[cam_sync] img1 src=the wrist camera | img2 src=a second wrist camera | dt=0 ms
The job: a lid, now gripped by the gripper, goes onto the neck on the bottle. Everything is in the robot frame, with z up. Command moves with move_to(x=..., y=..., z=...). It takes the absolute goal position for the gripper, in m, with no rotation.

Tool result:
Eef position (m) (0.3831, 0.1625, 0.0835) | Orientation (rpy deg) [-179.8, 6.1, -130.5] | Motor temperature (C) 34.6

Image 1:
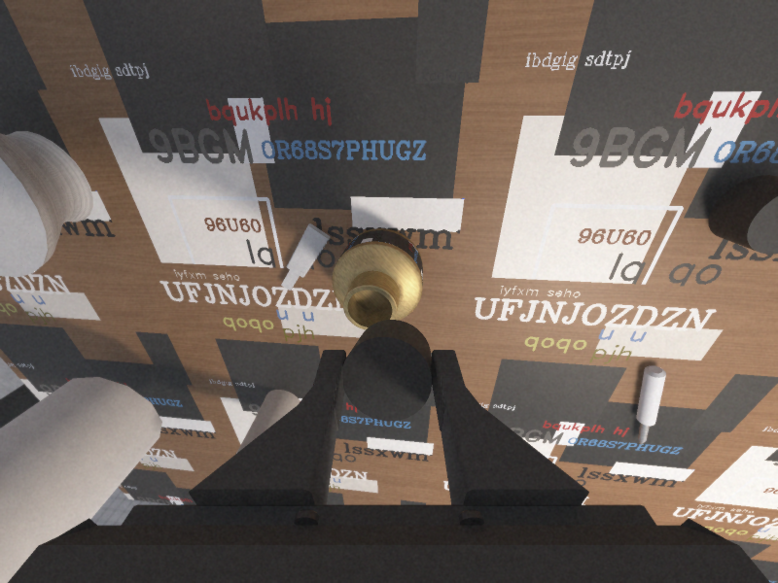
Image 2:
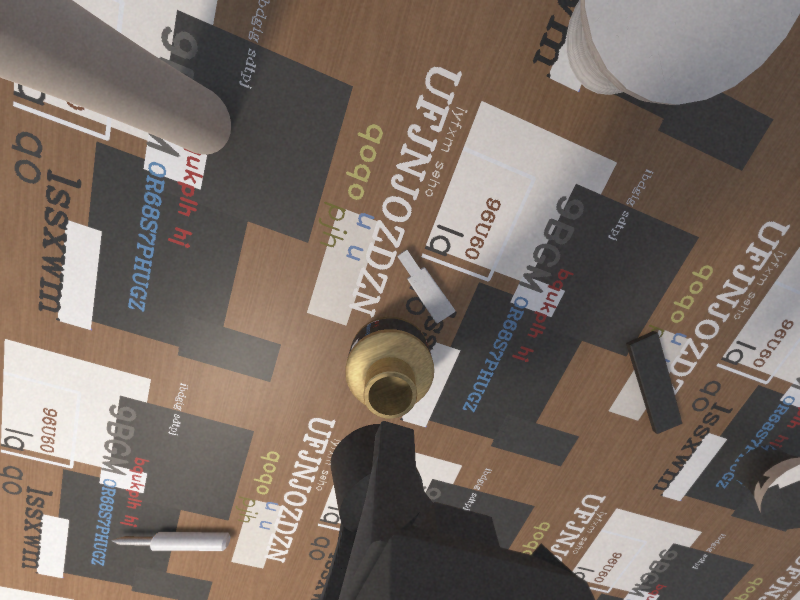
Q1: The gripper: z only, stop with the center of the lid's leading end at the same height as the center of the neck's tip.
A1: move_to(x=0.3831, y=0.1625, z=0.0576)
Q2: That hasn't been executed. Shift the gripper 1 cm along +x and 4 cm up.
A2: move_to(x=0.3931, y=0.1625, z=0.1235)
